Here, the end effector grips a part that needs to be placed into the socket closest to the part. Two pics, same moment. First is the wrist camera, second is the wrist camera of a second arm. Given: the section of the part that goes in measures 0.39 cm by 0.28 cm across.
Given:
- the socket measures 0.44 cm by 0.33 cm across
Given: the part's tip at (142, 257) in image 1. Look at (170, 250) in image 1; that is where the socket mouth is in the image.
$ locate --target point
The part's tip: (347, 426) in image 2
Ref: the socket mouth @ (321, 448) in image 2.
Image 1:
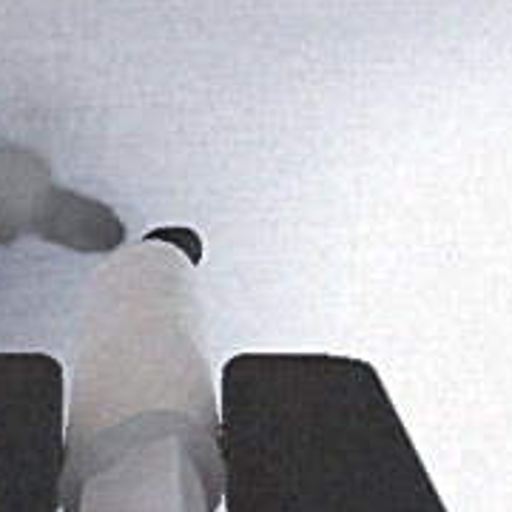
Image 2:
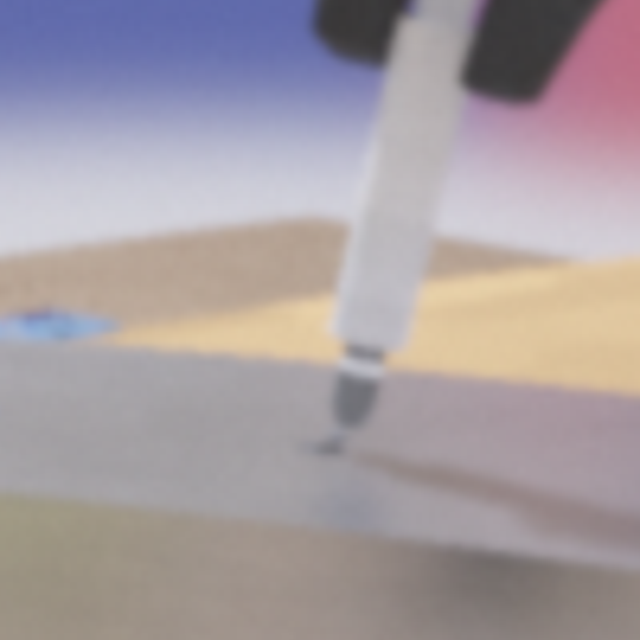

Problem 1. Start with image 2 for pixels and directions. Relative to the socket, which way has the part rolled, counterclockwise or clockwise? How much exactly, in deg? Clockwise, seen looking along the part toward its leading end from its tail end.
30 degrees counterclockwise

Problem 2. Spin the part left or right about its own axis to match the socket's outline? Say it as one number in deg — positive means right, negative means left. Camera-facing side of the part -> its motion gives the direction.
-30

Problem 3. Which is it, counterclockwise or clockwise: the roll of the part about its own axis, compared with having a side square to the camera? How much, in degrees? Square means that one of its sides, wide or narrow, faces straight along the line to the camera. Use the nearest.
Unclear from this view: probably between 41 degrees clockwise and 27 degrees counterclockwise. A closer look or another angle would help.

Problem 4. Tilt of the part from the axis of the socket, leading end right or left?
Left

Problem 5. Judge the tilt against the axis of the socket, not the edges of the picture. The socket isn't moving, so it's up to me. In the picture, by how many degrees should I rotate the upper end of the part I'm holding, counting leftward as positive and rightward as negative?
12°

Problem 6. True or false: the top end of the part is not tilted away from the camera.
True

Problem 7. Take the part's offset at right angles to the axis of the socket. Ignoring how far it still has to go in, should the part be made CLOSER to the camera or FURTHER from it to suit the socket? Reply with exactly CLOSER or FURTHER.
FURTHER
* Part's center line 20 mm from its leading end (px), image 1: (142, 352)
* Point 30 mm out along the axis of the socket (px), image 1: (318, 404)
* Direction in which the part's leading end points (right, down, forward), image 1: [0.00, -0.11, 0.99]
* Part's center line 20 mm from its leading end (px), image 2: (397, 214)
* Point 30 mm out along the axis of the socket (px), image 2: (324, 117)
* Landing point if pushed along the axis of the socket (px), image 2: (347, 452)
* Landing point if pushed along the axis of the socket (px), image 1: (134, 248)
